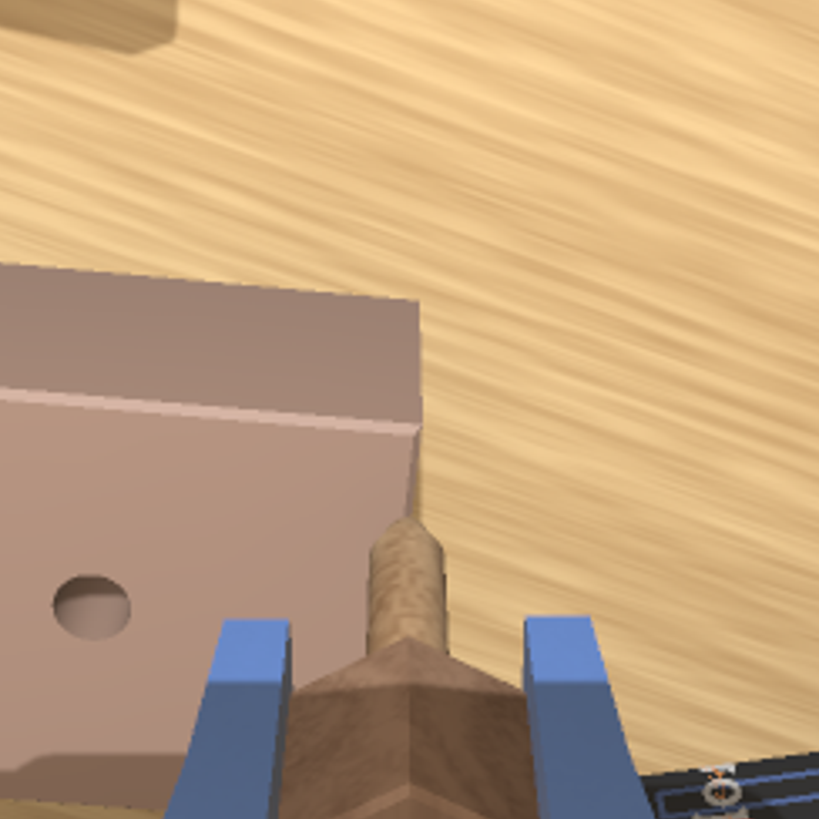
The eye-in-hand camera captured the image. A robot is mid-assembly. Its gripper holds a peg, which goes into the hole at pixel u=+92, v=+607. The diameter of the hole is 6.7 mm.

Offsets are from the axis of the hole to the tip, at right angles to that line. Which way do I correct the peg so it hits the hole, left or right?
left
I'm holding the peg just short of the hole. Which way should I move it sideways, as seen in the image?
Left.
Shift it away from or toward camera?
Away
